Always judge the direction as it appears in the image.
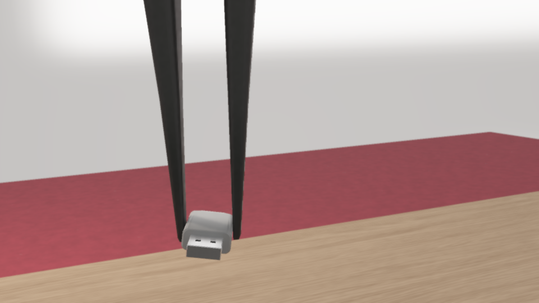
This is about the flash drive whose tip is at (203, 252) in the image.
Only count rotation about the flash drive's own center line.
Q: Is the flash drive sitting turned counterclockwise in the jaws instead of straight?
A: no
